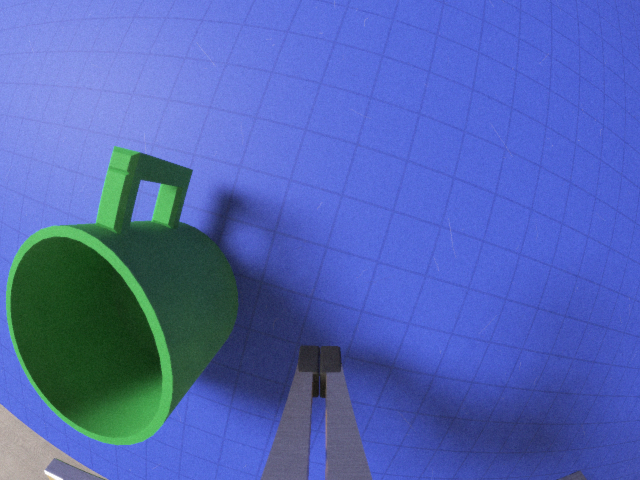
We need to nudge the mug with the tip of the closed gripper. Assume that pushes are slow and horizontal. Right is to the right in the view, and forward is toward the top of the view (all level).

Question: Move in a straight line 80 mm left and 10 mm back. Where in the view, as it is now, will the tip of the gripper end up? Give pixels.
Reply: (153, 365)

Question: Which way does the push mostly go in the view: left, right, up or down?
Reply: left

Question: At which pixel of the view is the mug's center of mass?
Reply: (139, 299)

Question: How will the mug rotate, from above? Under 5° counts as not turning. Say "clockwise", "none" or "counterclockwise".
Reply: clockwise

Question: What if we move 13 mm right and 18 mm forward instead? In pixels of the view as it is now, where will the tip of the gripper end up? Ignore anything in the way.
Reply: (350, 319)

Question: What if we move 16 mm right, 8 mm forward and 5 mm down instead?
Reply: (357, 335)
